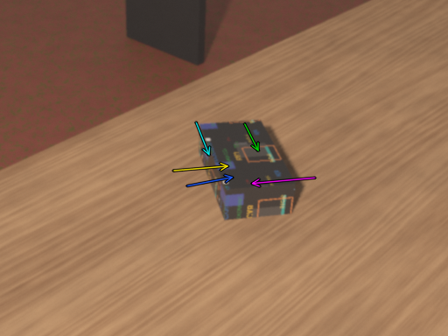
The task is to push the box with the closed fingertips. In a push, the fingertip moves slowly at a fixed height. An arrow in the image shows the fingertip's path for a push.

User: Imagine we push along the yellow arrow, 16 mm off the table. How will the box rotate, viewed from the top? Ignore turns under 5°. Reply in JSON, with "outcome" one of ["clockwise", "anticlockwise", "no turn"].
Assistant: {"outcome": "no turn"}
